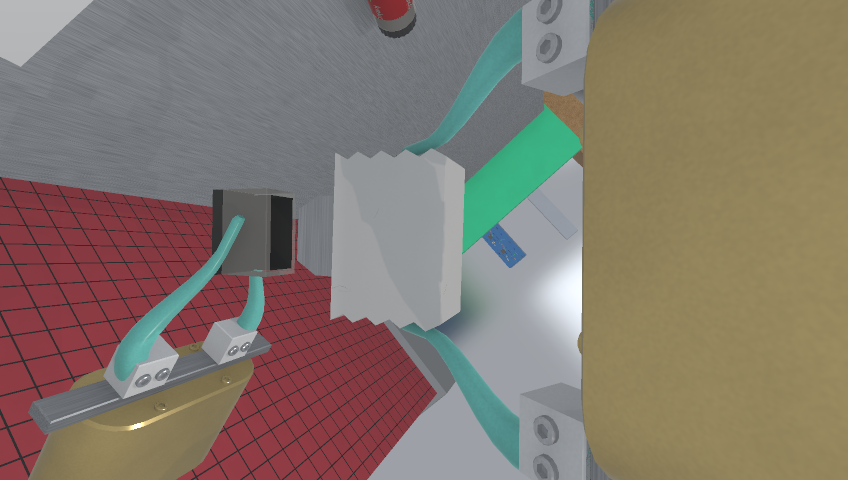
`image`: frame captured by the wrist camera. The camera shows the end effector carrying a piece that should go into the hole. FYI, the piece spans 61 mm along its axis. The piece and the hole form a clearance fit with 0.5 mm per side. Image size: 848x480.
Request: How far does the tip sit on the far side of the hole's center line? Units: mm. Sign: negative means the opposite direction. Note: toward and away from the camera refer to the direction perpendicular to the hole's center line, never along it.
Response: -4.7
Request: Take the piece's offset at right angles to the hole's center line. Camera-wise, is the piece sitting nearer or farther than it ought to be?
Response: nearer
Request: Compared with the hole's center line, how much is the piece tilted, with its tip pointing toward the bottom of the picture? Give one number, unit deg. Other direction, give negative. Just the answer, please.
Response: -0.9
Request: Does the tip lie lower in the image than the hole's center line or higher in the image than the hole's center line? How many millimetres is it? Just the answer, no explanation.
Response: Lower, 0.6 mm
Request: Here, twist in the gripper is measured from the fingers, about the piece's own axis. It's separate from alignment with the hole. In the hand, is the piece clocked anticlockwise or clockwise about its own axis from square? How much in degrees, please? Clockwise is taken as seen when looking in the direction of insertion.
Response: 0.0°
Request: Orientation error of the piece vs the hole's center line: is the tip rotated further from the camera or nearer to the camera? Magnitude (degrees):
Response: 0.0°
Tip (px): (304, 234)
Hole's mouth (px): (281, 233)
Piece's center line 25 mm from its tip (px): (360, 237)
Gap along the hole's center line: 15.0 mm
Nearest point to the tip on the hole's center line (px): (311, 233)
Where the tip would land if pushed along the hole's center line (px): (273, 234)
